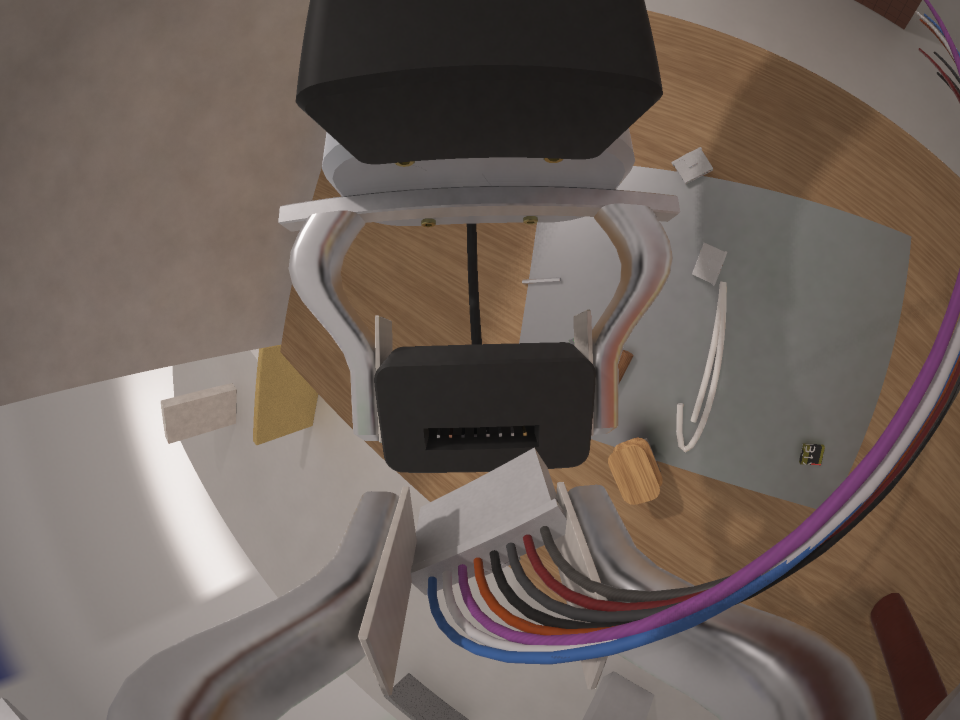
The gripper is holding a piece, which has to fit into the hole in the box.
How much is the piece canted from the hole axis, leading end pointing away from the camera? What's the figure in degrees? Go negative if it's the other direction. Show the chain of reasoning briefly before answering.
If it were straight, the piece would be seen about 35° from end-on
It's seen about 34° from end-on
Its rear end leans 35 - 34 = 1° toward the camera, so its leading end points away from the camera
Answer: 1
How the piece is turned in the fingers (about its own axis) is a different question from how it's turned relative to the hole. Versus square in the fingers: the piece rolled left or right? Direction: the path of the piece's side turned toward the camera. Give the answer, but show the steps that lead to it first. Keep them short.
Across its leading end, its midline runs from (428, 515) to (540, 456)
Square in the fingers, that would run from (416, 489) to (548, 484)
So it's rolled about 30° left
Answer: Left
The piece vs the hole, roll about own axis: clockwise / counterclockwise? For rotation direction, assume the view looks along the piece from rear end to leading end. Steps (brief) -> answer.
Across its leading end, its midline runs from (428, 515) to (540, 456)
Matched to the hole, that would run from (416, 489) to (548, 484)
So it's rolled about 30° counterclockwise
Answer: Counterclockwise
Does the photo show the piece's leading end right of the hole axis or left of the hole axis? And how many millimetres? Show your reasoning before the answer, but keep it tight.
Leading end at (482, 488), hole at (481, 438)
Gap along the axis ≈ 16.5 mm
Pushed straight in, it lands at (481, 449)
Its miss has a component of 0.4 px left
Scale that way ≈ 4.18 px/mm
Offset = 0.4 / 4.18 = 0.1 mm
Answer: Left, 0.1 mm
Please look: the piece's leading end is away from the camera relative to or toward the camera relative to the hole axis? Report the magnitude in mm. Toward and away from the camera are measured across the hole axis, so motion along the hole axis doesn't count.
Away, 3.0 mm
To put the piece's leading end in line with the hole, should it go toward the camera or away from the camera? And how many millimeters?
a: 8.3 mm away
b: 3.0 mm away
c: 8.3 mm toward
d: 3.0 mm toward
d
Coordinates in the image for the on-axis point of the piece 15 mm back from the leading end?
(484, 536)
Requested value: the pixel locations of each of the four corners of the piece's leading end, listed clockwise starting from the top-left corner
(420, 506), (534, 446), (547, 466), (435, 523)
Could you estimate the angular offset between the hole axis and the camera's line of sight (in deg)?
27°
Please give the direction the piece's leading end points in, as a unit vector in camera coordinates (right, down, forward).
[-0.03, -0.25, 0.97]
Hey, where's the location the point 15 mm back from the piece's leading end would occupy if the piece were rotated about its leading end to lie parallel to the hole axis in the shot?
(483, 536)
